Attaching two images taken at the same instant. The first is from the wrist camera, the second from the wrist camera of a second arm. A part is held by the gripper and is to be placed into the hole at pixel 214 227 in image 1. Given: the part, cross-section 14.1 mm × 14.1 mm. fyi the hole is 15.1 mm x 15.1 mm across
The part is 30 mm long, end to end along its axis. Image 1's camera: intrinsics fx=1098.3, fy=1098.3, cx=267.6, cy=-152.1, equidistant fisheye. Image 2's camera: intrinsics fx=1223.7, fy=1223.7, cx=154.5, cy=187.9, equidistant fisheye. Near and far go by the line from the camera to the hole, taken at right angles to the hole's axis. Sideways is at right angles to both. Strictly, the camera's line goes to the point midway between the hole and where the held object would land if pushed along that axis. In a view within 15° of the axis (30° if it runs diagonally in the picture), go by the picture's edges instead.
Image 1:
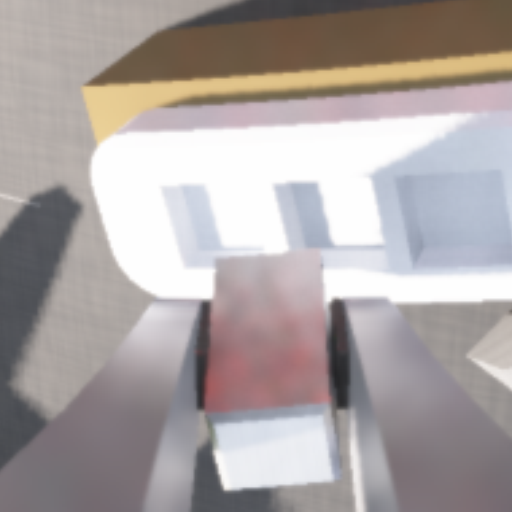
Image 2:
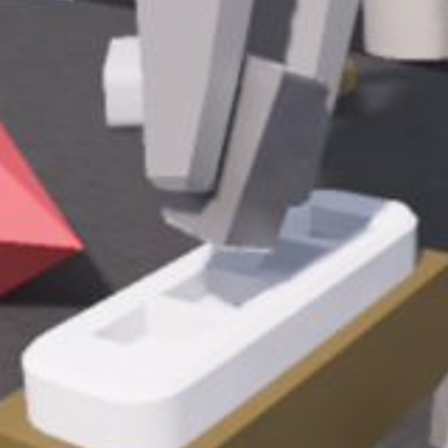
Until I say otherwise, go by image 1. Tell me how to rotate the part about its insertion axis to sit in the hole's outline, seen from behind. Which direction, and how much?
Counterclockwise, 7 degrees
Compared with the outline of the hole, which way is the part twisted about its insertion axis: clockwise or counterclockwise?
It's twisted clockwise.
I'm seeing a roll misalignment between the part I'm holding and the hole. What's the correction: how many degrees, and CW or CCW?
7° CCW
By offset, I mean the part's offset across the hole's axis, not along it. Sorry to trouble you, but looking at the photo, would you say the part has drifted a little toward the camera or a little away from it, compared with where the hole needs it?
toward
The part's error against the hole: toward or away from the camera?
Toward
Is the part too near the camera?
Yes
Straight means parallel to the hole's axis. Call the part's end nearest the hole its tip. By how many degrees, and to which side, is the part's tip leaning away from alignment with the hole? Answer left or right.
22 degrees, left
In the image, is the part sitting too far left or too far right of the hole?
Right
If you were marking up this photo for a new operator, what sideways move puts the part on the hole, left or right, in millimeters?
Left, 12.1 mm
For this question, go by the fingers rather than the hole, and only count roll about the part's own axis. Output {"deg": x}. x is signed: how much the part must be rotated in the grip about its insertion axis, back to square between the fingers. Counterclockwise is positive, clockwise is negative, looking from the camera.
{"deg": -7}
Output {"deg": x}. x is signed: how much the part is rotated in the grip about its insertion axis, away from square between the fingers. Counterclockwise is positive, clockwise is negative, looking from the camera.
{"deg": 7}
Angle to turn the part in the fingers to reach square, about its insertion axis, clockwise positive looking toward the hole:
+7°
